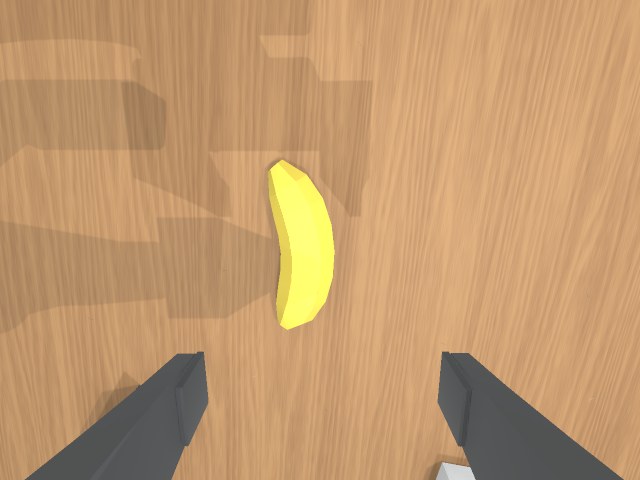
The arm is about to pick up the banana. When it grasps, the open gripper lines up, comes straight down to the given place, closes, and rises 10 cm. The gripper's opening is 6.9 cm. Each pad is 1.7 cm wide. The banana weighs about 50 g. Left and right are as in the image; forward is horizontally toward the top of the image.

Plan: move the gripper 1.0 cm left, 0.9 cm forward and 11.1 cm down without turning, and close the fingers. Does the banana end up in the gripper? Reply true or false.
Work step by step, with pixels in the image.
Open fingertips: (249, 249) and (363, 249)
Their height above the table: 0.9 cm
Way in: clear.
The fingers overlap it by 1.9 cm from their tips.
Width at the pads: 3.2 cm
Once gripped, the pads press on it head-on.
Weight: about 50 g
Center of mass: (301, 252), 0.3 cm horizontally from the middle of where it's gripped
The pads can hold that.
Answer: true

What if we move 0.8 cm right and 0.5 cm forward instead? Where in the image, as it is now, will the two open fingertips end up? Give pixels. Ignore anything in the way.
(234, 362) and (469, 362)
